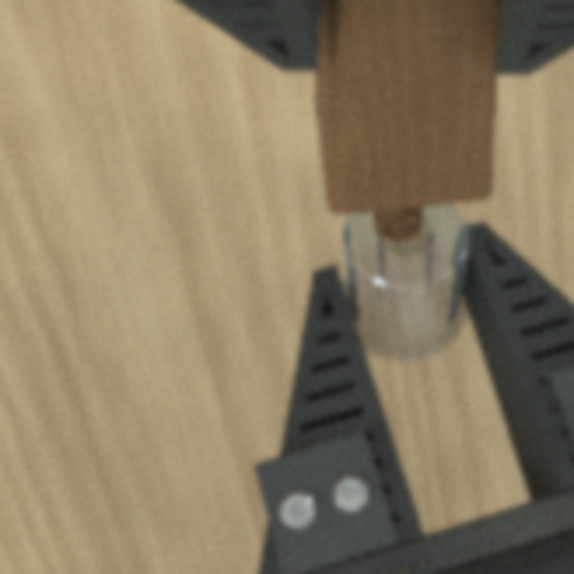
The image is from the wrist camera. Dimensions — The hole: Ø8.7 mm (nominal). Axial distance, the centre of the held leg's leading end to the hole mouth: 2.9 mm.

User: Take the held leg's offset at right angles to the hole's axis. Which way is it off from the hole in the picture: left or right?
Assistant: Left
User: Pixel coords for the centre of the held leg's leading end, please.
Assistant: [397, 222]
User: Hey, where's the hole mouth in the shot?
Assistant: [405, 233]
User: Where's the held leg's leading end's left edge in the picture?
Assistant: [372, 222]
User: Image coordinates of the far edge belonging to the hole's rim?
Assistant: [406, 210]
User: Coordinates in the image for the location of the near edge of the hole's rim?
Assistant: [405, 256]
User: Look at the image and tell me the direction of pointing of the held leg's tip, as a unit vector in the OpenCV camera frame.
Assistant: [0.01, 0.52, 0.85]
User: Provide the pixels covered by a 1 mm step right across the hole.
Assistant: 6.4
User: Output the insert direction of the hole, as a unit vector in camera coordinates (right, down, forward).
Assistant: [0.03, 0.50, 0.86]
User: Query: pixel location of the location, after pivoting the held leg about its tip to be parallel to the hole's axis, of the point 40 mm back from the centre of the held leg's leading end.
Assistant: [399, 33]
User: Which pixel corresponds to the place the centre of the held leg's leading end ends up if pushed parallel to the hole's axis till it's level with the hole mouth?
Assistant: [397, 233]
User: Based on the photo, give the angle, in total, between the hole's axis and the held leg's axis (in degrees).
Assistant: 2°
